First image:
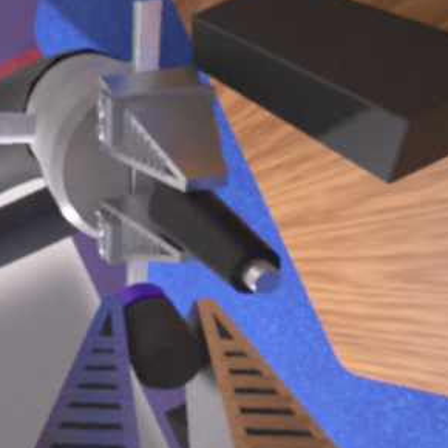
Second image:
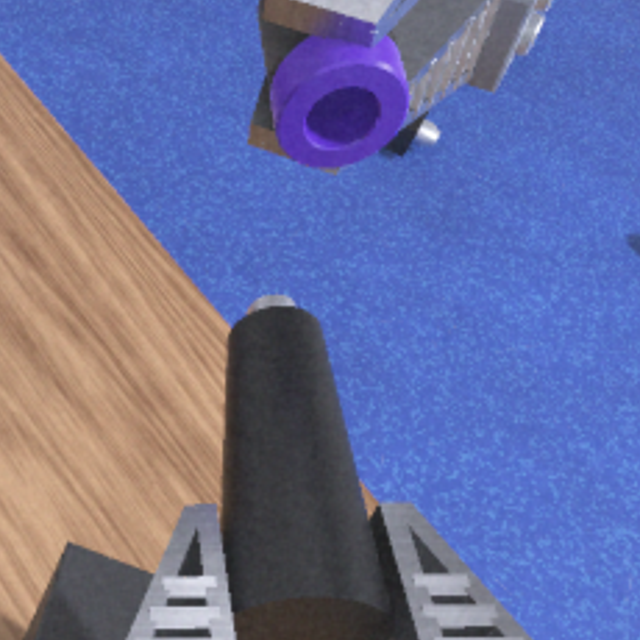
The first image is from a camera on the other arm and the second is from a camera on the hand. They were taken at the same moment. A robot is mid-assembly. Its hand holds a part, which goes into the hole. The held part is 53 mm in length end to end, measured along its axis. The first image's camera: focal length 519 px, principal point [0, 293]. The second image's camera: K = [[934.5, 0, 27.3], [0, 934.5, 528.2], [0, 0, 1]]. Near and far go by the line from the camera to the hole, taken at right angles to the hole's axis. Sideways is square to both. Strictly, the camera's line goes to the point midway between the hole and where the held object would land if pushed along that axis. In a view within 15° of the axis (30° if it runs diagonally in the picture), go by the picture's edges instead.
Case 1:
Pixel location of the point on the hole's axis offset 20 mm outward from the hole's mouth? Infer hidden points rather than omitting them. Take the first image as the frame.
[116, 272]

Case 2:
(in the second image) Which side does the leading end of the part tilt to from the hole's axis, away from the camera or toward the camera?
Away

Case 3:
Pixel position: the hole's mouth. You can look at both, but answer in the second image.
[341, 119]

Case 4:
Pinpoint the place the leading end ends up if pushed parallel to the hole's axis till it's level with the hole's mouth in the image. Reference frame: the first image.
[269, 284]

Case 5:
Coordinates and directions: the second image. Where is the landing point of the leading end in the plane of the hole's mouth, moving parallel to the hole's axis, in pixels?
[270, 306]

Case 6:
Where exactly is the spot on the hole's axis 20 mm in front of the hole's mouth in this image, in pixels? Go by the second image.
[368, 244]

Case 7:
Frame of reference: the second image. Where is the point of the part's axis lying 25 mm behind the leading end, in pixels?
[284, 447]

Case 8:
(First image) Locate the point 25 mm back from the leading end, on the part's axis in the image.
[218, 239]

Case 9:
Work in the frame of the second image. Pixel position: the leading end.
[271, 311]

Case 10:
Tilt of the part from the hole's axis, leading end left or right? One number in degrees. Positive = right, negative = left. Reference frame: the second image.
1.4

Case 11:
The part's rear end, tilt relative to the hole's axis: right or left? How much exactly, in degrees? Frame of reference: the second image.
1.4 deg left

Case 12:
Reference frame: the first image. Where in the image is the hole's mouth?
[138, 308]

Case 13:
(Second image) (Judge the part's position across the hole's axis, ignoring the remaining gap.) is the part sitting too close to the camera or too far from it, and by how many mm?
too far from the camera, 30.5 mm

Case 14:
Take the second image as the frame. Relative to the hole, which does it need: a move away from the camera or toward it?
toward

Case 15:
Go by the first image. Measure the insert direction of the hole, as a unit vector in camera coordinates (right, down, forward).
[0.07, 0.49, -0.87]

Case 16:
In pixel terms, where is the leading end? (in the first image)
[267, 282]
